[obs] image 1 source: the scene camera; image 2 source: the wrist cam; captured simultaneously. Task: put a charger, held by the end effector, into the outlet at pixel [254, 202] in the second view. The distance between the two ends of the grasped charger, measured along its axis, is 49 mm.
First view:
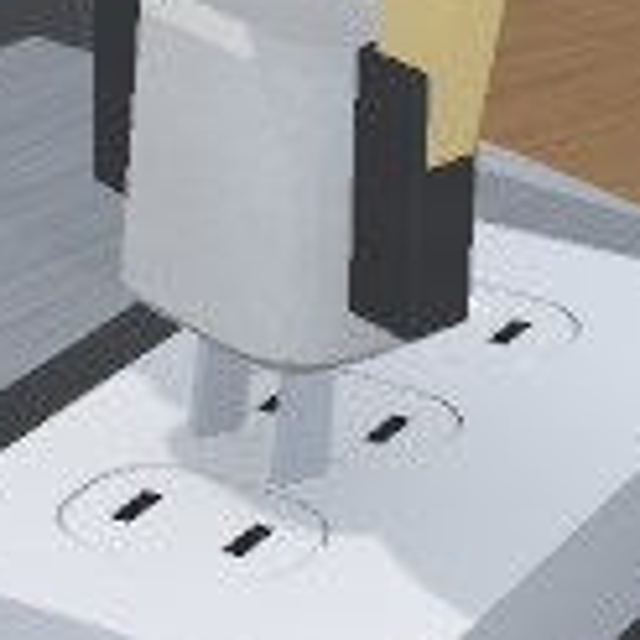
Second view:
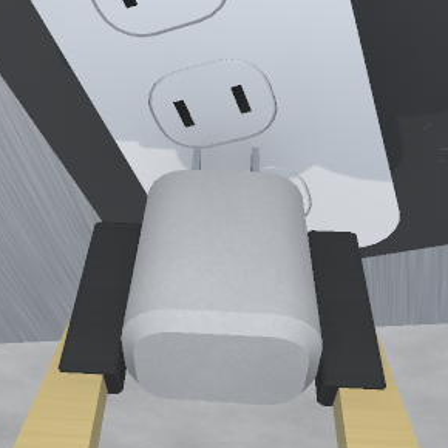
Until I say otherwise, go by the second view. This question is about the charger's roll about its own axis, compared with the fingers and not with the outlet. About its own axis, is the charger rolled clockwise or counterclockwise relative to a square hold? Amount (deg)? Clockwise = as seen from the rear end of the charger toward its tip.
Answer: 0°
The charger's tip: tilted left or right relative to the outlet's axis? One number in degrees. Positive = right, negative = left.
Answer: -1
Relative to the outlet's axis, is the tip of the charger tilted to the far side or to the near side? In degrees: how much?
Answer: 2° to the far side
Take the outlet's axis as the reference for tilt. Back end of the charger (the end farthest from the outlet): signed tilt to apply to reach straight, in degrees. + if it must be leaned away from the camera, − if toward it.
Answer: 2°
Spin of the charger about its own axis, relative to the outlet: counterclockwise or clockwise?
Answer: Clockwise
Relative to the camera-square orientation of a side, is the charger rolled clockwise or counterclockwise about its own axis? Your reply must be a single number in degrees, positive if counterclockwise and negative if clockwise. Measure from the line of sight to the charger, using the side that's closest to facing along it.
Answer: 0
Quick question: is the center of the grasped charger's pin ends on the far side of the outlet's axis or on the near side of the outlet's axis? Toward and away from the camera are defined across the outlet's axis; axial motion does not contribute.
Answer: Near side
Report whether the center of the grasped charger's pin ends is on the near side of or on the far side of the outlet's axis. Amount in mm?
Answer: 15 mm to the near side
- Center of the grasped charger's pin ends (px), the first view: x=257, y=454
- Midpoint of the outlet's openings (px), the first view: x=192, y=523
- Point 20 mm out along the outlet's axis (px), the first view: x=199, y=339
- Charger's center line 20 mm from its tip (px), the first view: x=273, y=276
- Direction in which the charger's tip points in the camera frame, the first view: [-0.04, 0.91, 0.40]
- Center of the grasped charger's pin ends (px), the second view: x=226, y=156
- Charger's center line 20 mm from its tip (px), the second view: x=224, y=223
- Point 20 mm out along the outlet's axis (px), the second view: x=254, y=272
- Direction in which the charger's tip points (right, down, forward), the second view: [0.06, -0.58, 0.81]
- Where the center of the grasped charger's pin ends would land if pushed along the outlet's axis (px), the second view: x=226, y=155
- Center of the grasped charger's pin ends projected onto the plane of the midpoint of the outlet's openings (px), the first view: x=257, y=458
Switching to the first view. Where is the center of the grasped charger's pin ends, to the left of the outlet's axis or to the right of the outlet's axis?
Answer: Right
